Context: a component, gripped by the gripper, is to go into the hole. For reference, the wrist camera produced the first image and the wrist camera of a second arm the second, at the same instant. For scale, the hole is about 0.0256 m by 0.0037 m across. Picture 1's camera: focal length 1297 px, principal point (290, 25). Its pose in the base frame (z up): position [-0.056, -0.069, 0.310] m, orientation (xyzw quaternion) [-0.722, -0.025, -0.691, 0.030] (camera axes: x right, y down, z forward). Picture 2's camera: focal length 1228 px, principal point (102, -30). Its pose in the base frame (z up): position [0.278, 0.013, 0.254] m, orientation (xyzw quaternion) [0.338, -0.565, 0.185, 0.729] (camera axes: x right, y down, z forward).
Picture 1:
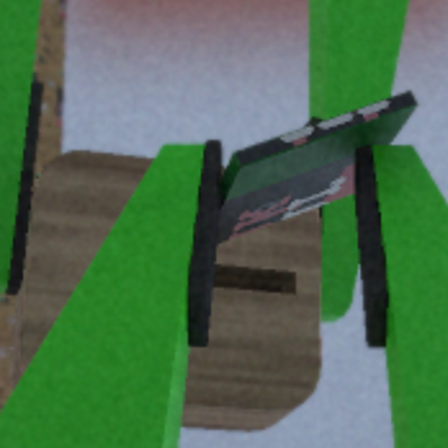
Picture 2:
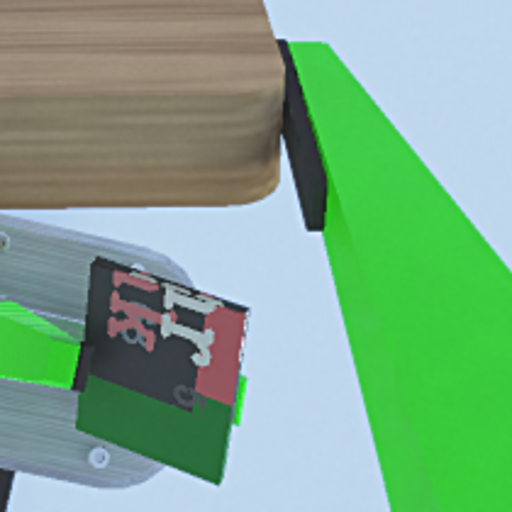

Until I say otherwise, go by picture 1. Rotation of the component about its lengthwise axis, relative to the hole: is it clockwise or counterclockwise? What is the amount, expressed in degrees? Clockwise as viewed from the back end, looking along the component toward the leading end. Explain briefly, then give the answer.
Across its leading end, its midline runs from (275, 207) to (281, 220)
Matched to the hole, that would run from (278, 207) to (278, 221)
So it's rolled about 25° counterclockwise
Final answer: Counterclockwise, 25 degrees
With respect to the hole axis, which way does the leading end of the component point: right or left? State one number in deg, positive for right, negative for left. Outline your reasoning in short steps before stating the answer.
Leading end at (278, 214)
30 mm back along its center line: (324, 133)
If it were straight, that would be at (346, 129)
The difference has a component of 22.1 px left
At about 7.92 px/mm, that's 22.1 / 7.92 = 2.8 mm
Its back end leans asin(2.8 / 30) = 5° that way, so its leading end points right
Final answer: 5
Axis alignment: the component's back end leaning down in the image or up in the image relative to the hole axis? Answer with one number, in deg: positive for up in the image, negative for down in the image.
-2
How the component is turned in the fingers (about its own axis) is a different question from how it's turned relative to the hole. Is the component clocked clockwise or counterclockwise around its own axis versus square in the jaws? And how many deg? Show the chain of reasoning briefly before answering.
Across its leading end, its midline runs from (275, 207) to (281, 220)
Square in the fingers, that would run from (278, 207) to (278, 221)
So it's rolled about 24° counterclockwise
Final answer: Counterclockwise, 24 degrees
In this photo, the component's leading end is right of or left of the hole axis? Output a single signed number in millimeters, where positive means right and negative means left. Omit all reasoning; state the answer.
3.1
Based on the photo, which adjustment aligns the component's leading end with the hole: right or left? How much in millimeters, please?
Left, 3.1 mm
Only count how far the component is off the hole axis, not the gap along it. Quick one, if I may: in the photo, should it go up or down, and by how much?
Down, 2.0 mm
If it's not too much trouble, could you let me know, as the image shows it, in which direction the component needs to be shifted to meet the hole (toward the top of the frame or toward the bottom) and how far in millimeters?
Toward the bottom of the frame, 2.0 mm
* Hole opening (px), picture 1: (217, 275)
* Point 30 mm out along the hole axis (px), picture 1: (270, 208)
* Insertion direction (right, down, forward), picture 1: [-0.29, 0.46, 0.84]
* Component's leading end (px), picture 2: (169, 284)
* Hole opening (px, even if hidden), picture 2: (147, 136)
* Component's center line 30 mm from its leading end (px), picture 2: (149, 443)
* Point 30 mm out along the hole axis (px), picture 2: (147, 315)
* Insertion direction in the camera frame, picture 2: [-0.01, -0.93, -0.37]
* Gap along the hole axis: 23.0 mm
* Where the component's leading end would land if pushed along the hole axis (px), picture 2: (170, 143)
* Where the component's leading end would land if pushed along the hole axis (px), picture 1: (237, 264)
